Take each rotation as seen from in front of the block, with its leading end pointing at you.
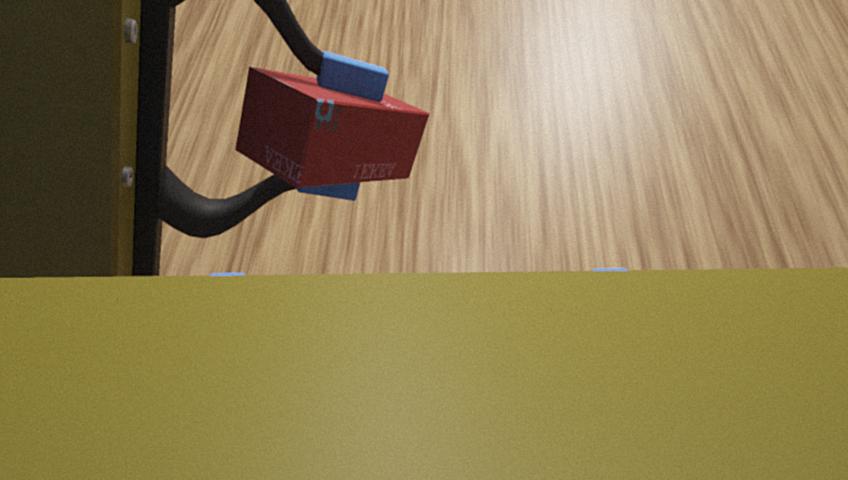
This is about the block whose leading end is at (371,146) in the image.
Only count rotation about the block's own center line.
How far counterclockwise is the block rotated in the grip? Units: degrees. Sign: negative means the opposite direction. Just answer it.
-3.3
